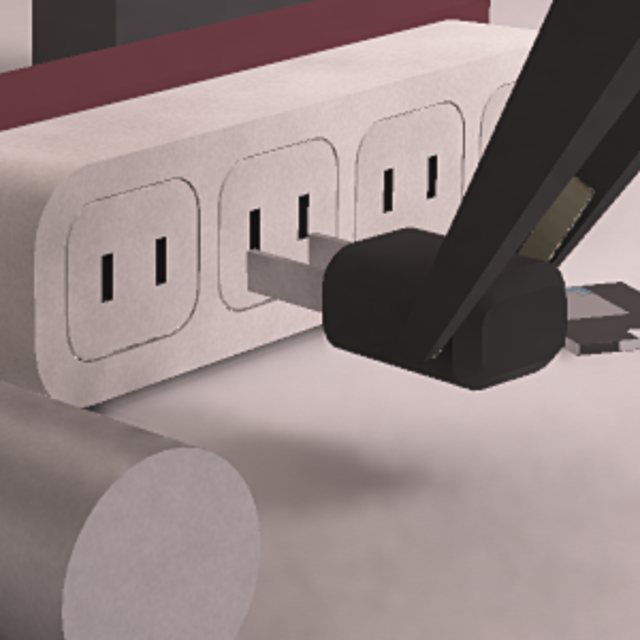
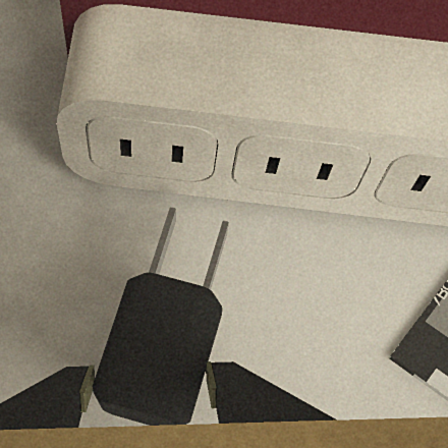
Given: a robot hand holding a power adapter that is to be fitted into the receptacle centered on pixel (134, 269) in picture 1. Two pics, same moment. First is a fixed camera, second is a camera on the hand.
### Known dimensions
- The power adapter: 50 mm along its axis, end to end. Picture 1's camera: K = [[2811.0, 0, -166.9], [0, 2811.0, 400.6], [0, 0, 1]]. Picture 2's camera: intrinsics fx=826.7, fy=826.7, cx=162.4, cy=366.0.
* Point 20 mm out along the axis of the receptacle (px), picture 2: [140, 224]
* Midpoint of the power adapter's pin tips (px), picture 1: [280, 260]

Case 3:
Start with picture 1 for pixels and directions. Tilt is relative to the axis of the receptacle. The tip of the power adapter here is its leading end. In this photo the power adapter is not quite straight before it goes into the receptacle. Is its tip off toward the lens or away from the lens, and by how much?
Away from the lens, 9°

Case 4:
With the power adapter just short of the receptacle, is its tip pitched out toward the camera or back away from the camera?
Back away from the camera
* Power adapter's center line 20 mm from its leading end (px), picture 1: [373, 287]

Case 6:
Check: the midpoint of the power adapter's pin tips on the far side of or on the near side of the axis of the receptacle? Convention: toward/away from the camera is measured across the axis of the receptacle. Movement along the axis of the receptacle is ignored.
Far side

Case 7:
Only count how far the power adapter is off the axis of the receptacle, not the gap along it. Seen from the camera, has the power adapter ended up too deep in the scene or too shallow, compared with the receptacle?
Too deep

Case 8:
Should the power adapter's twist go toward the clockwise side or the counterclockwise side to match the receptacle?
clockwise

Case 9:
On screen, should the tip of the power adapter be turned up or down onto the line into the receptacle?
down

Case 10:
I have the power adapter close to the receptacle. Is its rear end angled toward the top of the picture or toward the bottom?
Bottom
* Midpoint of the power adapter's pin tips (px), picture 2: [199, 219]

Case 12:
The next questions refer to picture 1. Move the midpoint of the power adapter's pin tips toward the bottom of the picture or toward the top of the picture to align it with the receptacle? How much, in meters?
0.0060 m down

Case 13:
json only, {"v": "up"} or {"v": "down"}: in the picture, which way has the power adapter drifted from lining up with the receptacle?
{"v": "up"}
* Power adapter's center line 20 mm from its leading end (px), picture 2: [175, 295]
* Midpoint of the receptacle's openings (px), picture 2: [151, 151]
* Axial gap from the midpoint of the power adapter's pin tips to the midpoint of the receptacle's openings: 0.0176 m

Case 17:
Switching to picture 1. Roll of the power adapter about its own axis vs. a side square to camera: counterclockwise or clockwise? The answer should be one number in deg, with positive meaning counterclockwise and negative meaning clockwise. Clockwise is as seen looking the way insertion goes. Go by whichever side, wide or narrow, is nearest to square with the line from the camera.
24
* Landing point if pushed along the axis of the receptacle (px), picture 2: [207, 154]
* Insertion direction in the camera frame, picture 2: [0.12, -0.95, 0.29]
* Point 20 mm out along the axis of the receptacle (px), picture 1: [236, 291]
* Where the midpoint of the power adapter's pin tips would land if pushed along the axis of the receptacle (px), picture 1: [190, 242]
